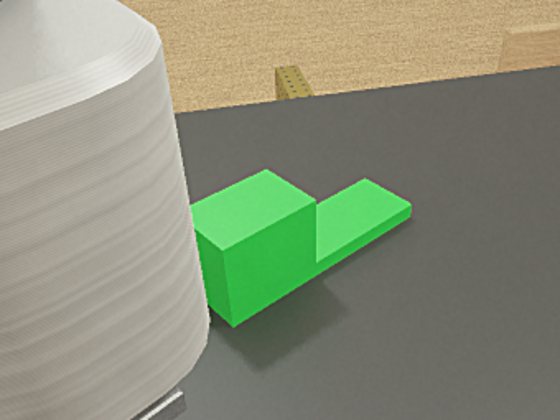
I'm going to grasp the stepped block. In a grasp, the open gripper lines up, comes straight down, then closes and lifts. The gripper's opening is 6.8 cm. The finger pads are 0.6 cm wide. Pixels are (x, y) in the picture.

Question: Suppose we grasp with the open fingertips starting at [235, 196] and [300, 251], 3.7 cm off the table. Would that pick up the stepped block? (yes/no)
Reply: yes
